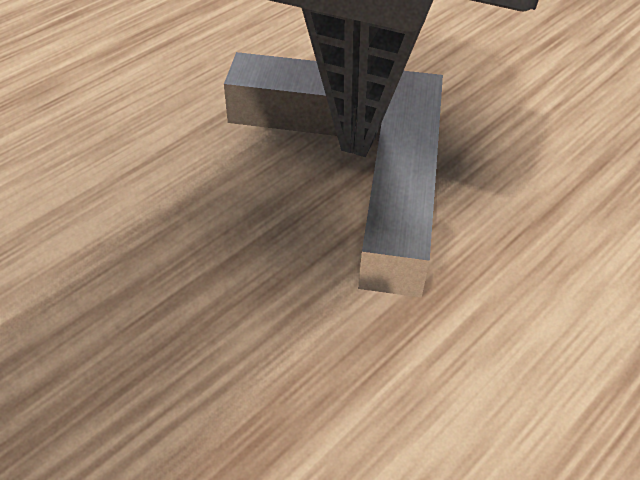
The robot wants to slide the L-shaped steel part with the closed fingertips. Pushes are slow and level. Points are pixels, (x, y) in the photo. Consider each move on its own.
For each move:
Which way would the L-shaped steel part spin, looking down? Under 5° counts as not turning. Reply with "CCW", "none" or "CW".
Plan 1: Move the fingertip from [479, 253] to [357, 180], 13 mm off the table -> CW
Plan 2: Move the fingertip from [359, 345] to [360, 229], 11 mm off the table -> none
